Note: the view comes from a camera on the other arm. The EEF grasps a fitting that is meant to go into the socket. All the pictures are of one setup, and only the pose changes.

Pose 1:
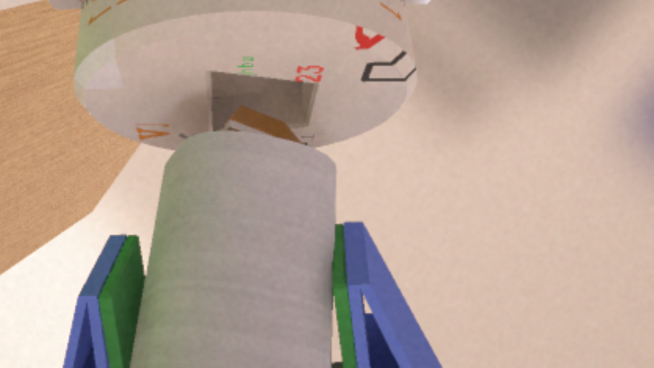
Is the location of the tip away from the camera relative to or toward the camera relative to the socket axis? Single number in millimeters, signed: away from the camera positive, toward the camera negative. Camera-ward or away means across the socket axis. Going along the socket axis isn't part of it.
3.0
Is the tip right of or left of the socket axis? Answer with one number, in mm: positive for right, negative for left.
-1.9
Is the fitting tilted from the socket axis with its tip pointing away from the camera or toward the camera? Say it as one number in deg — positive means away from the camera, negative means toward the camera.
2
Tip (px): (250, 126)
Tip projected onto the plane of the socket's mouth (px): (250, 113)

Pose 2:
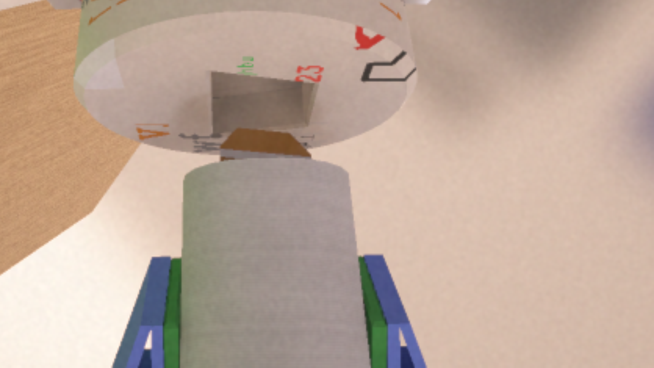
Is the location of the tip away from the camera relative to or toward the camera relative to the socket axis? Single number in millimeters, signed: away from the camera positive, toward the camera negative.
0.0
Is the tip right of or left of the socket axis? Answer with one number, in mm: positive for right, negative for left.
0.0
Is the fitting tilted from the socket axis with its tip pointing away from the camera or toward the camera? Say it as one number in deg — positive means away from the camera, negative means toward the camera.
0
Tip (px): (262, 143)
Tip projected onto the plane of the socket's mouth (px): (260, 107)

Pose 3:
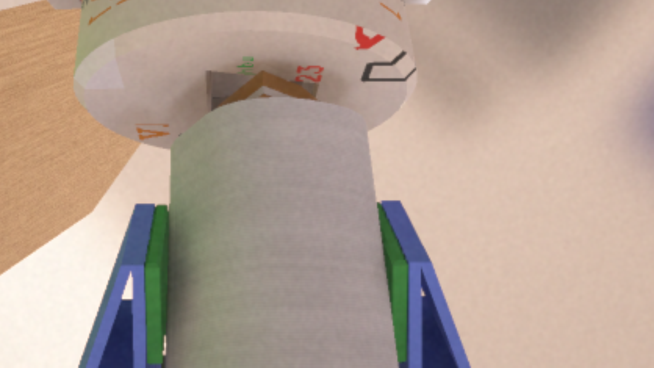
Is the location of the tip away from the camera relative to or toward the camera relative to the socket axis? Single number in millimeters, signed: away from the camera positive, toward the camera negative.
-7.3
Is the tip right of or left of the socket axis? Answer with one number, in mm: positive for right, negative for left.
0.5
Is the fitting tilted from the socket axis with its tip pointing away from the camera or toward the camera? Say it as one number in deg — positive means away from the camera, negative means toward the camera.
0
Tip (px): (262, 92)
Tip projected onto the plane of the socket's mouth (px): (262, 91)

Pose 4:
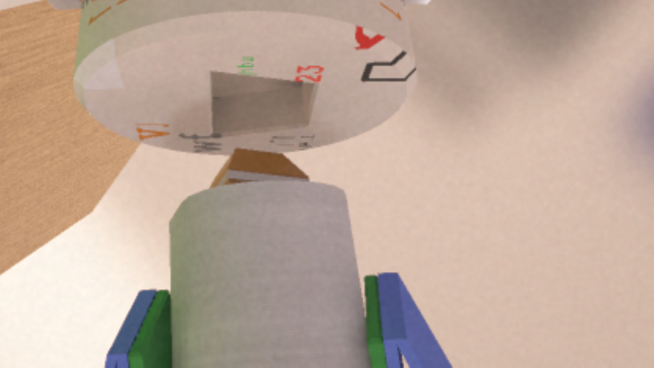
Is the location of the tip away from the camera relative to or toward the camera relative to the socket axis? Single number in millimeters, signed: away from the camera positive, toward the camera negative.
1.3
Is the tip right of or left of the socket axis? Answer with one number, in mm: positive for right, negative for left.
-2.4
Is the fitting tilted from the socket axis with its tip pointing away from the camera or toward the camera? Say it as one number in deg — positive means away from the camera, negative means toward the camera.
0
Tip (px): (249, 163)
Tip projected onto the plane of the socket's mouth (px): (247, 110)

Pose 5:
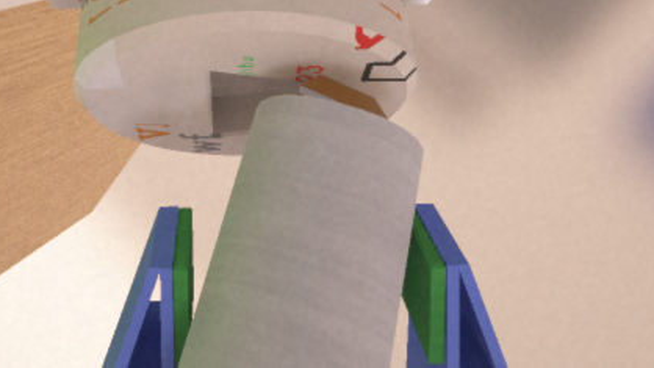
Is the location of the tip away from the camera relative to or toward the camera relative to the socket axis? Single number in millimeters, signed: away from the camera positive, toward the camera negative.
-4.4
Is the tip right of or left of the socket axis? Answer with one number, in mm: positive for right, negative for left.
14.8
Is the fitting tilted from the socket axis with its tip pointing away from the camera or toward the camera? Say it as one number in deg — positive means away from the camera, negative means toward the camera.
3
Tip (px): (343, 102)
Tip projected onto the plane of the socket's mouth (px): (342, 93)

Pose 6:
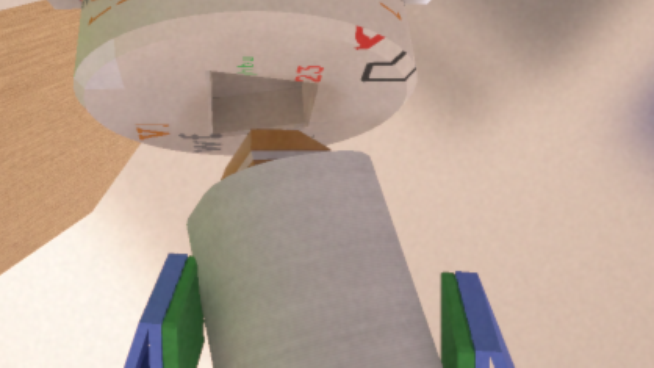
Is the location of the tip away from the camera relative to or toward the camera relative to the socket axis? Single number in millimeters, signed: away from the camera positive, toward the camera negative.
-6.4
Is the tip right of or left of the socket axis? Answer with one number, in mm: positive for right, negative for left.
0.2
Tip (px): (263, 145)
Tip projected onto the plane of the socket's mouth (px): (260, 93)

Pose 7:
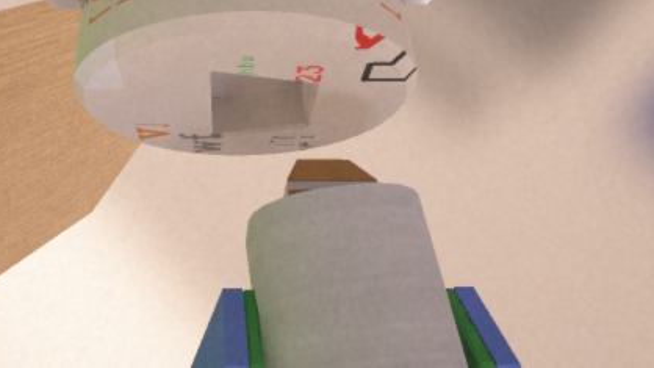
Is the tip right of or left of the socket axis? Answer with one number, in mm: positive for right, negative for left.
9.5
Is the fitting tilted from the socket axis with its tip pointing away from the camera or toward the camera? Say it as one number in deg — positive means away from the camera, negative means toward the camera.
3
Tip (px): (318, 173)
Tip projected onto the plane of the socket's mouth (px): (312, 105)
